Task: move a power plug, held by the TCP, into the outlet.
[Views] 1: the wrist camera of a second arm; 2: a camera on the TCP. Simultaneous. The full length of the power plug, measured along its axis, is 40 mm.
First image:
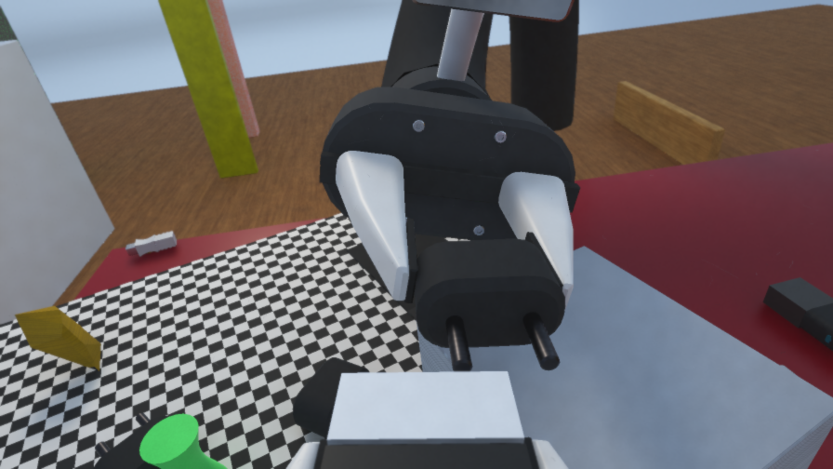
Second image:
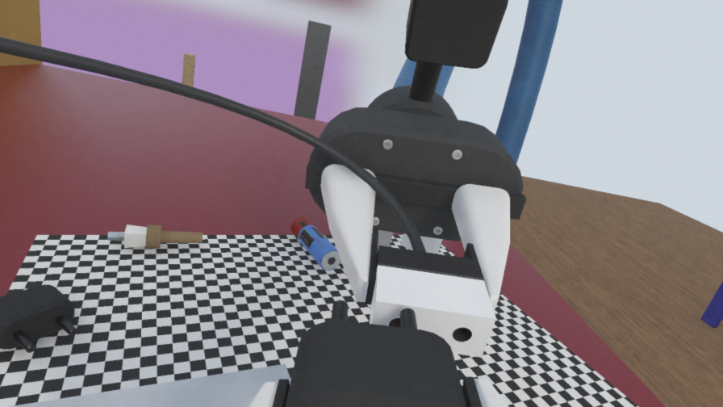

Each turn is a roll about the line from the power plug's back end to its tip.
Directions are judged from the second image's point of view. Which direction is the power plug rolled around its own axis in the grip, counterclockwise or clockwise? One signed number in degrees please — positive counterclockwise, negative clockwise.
-10

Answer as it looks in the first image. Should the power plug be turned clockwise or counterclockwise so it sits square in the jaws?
Clockwise

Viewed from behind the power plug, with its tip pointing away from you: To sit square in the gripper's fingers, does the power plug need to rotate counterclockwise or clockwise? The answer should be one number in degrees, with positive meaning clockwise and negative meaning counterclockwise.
-10
